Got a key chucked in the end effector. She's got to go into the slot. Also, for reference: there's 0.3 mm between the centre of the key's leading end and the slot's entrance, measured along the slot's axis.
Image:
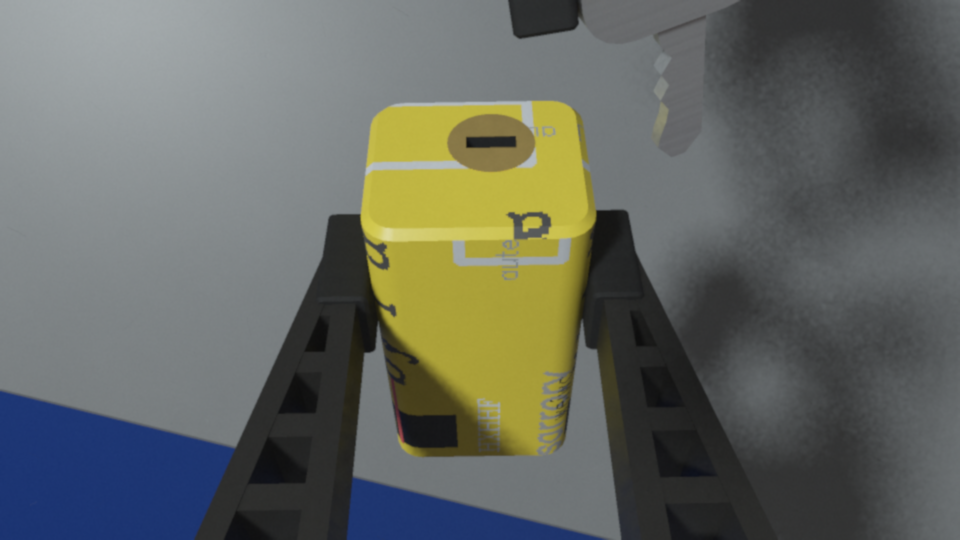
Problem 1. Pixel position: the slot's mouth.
(491, 142)
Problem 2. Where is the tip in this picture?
(674, 150)
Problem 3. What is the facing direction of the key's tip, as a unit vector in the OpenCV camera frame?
[0.18, 0.60, 0.78]
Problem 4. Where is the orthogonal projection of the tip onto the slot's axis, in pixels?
(491, 140)
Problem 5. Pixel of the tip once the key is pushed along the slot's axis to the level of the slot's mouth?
(674, 151)
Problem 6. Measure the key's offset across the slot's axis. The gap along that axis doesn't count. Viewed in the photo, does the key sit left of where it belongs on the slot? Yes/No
No
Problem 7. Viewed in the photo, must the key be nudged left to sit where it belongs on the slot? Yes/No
Yes
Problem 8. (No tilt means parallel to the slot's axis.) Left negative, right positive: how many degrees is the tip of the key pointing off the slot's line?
9°
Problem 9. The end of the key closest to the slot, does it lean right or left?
It leans right.
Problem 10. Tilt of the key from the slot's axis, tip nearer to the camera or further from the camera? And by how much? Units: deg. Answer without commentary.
4° further
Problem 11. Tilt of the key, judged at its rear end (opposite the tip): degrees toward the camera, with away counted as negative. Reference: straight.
4°
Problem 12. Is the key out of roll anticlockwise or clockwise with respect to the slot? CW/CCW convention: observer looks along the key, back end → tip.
Anticlockwise
